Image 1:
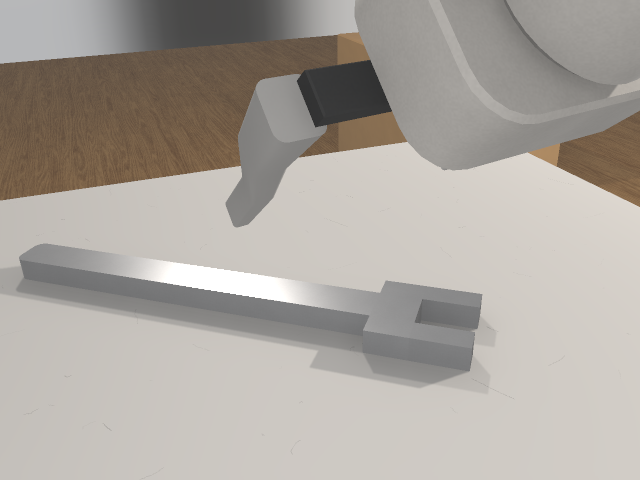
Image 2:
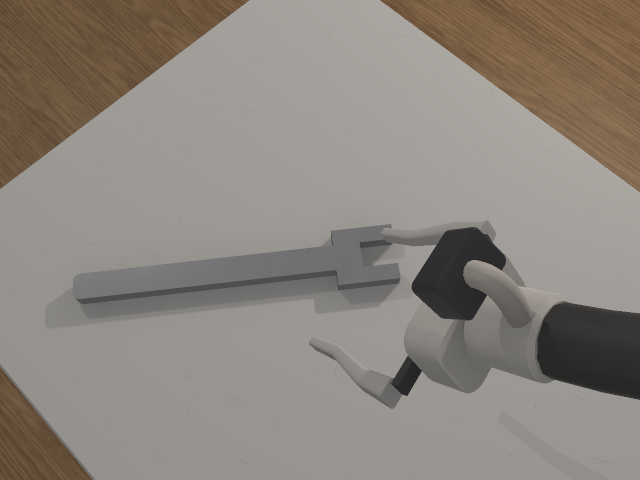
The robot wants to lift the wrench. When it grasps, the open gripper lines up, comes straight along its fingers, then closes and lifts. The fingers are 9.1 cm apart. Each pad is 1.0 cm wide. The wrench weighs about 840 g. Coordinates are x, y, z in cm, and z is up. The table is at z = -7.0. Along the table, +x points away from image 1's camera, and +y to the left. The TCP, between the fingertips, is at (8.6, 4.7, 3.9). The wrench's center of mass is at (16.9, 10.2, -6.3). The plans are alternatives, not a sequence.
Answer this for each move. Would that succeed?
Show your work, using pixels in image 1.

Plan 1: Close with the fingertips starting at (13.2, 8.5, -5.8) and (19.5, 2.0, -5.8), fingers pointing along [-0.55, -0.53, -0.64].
Open fingertips: (274, 323) and (387, 263)
Their height above the table: 1.2 cm
Way in: clear.
The fingers overlap it by 0.9 cm from their tips.
They meet a corner or a slope.
That's too steep for friction to hold.
Answer: No.

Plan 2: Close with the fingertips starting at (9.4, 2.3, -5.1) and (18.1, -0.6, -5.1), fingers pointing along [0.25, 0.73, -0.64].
Open fingertips: (401, 354) and (434, 263)
Their height above the table: 1.9 cm
Way in: clear.
Between the pads: nothing. They close 0.1 cm to the side of it.
Answer: No.

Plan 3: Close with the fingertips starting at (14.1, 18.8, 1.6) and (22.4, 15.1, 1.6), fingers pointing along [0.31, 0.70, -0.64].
Open fingertips: (56, 189) and (168, 136)
Their height above the table: 8.6 cm
Way in: clear.
Between the pads: nothing. They close 8.9 cm to the side of it.
Answer: No.
